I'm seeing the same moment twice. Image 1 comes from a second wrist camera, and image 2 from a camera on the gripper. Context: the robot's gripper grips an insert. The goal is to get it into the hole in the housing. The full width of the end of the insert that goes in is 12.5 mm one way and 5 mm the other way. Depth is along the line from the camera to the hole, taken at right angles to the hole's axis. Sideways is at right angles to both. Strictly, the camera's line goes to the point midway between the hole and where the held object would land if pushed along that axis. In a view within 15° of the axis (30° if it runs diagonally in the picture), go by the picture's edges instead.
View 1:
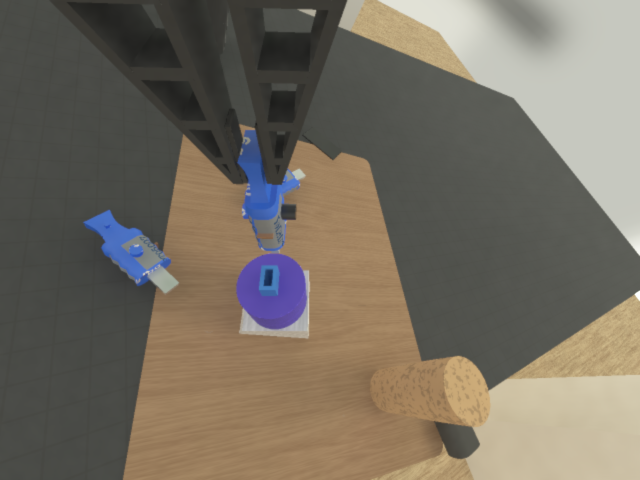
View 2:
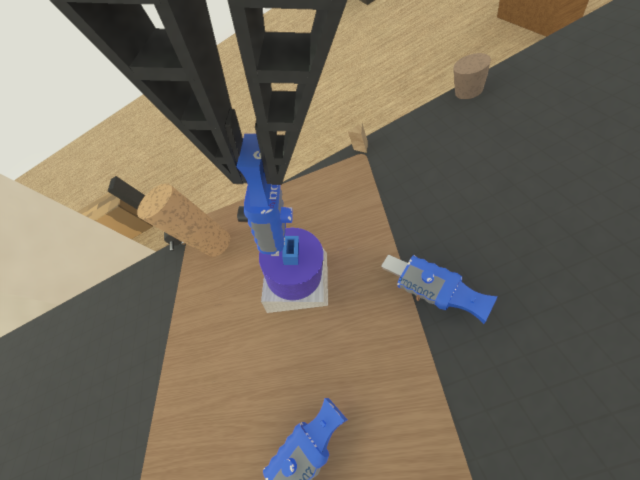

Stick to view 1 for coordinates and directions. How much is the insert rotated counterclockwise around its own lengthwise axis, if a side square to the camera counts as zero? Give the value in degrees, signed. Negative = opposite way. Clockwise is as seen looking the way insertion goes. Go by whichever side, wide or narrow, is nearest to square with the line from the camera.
-17
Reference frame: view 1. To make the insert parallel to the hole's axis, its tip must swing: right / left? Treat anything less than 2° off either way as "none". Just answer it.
none
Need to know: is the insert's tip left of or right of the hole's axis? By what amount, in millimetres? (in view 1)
12.4 mm right
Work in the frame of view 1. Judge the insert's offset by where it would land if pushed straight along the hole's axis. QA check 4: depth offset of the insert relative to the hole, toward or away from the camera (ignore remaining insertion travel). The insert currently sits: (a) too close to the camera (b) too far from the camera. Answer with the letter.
b
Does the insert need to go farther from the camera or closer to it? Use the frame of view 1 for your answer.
Closer to the camera, by 10.6 mm.
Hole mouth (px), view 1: (268, 277)
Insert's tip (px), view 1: (276, 245)
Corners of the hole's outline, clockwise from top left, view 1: (265, 269), (272, 269), (271, 285), (263, 285)
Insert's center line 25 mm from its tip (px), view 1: (271, 225)
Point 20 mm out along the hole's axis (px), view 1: (263, 266)
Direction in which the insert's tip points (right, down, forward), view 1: [-0.03, 0.50, 0.86]
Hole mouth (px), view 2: (290, 246)
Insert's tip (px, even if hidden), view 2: (276, 248)
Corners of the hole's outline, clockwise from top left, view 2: (287, 238), (294, 239), (293, 253), (286, 253)
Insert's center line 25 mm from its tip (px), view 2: (271, 228)
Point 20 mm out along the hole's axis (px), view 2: (288, 232)
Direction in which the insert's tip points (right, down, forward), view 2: [-0.03, 0.50, 0.86]
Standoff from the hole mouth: 22.8 mm
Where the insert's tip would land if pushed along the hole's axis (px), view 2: (279, 262)
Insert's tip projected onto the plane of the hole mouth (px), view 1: (280, 259)
